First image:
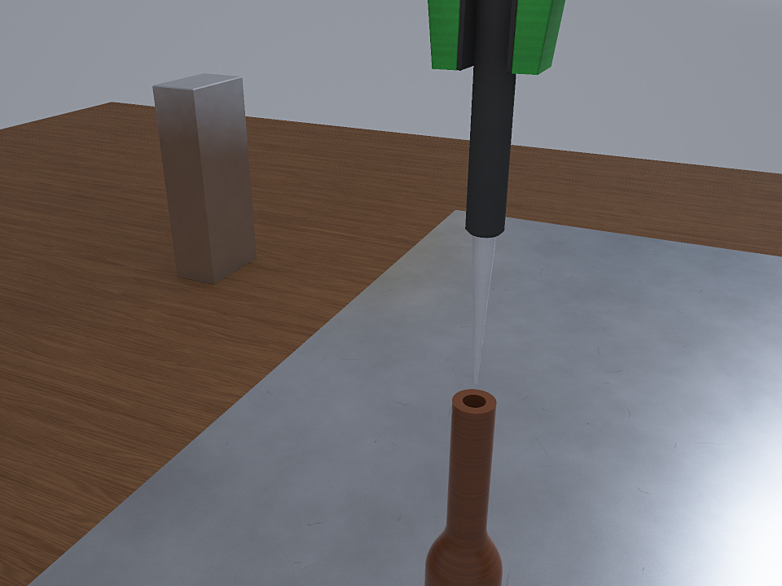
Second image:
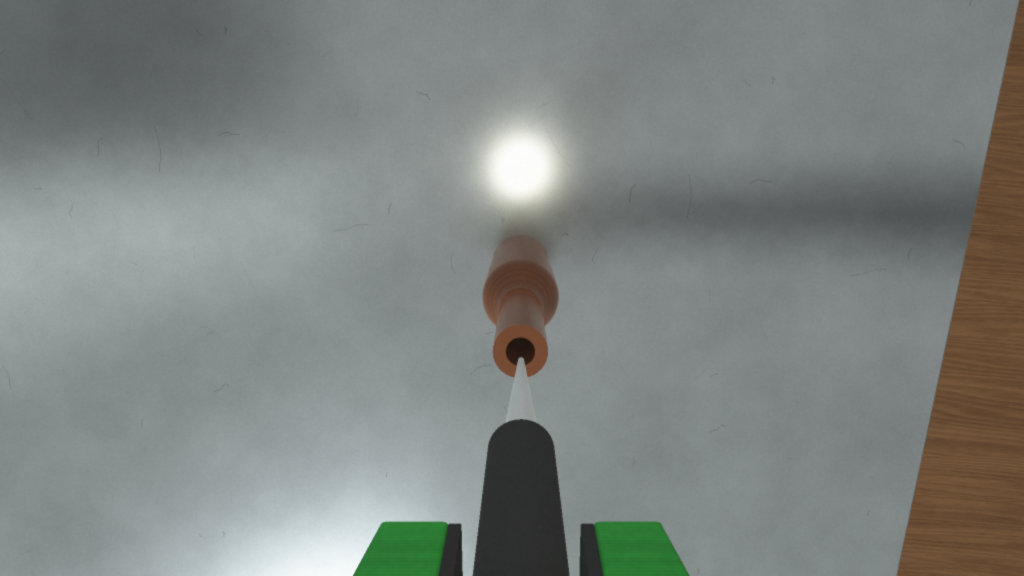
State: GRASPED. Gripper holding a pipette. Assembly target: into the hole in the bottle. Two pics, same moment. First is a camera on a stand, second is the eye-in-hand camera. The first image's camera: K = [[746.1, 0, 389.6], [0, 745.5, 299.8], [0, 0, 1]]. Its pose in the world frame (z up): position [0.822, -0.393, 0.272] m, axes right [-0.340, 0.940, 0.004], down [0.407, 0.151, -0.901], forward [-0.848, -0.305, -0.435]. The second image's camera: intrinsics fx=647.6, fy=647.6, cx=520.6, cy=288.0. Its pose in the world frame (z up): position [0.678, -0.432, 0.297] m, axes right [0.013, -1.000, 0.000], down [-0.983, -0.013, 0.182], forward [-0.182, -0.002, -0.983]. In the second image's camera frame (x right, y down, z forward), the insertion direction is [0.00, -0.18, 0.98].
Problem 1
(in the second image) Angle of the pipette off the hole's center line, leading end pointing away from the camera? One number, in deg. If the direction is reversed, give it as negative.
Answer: 0
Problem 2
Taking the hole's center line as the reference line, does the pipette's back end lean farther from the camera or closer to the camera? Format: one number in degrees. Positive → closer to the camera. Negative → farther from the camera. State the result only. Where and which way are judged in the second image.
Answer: 0
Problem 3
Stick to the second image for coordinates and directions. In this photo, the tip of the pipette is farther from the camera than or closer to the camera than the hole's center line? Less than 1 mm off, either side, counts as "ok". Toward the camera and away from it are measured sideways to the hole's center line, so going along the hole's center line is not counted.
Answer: ok
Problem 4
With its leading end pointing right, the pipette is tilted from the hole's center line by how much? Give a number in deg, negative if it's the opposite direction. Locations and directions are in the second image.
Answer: 0
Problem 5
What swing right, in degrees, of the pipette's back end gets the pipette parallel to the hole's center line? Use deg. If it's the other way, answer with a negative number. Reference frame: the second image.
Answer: 0
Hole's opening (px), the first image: (474, 401)
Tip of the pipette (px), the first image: (475, 383)
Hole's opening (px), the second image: (520, 351)
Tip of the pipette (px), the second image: (521, 360)
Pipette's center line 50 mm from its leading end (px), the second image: (521, 454)
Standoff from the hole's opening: 6.2 mm
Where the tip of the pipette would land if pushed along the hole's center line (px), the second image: (521, 352)
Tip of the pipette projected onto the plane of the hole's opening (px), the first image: (473, 400)
